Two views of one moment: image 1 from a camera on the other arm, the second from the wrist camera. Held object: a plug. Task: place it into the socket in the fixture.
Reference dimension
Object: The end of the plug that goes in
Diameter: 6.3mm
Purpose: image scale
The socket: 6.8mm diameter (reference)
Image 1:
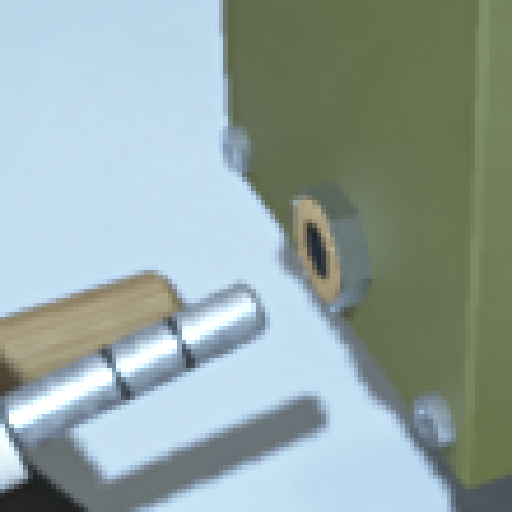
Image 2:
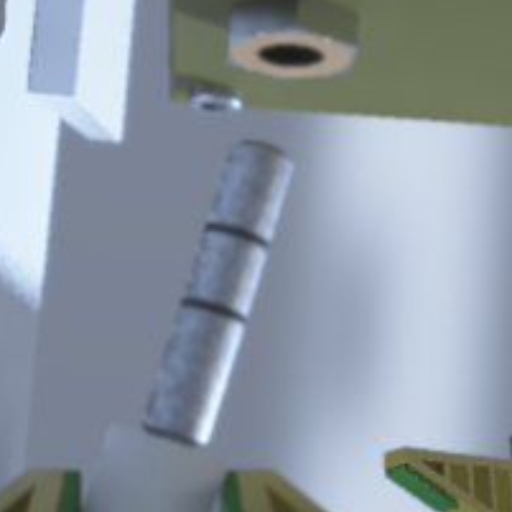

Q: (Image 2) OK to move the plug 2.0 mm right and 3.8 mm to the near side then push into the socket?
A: Not yet. Tilt the plug's tail end 12.6° right, pivoting on its leading end. Then make that move, and guide it straight in.

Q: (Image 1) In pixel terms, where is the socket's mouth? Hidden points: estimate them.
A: (316,249)

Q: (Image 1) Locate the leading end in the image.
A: (259,304)

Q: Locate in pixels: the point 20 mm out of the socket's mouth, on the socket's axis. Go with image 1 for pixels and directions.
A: (144,300)

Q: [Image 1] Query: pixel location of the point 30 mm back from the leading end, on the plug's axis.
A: (5,428)

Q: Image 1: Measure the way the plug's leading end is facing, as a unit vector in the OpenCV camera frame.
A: [0.89, -0.43, 0.15]

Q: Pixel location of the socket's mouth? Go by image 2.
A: (290,55)

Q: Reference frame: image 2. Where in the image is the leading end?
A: (264,148)

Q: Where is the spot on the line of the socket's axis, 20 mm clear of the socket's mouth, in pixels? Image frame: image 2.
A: (278,257)

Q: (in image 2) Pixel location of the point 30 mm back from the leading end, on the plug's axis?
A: (170,442)

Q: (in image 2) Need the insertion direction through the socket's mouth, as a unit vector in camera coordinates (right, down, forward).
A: [0.09, -0.92, 0.38]

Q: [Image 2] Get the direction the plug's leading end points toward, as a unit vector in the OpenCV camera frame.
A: [0.31, -0.88, 0.36]

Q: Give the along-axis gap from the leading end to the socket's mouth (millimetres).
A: 8.5 mm

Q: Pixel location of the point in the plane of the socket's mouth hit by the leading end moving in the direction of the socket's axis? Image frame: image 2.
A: (269,67)

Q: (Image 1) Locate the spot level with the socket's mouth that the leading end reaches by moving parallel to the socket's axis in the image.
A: (331,283)

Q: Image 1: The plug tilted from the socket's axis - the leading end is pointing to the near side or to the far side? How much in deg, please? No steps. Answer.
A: near side, 8.5°

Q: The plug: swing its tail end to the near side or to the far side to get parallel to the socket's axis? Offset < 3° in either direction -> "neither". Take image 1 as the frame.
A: near side
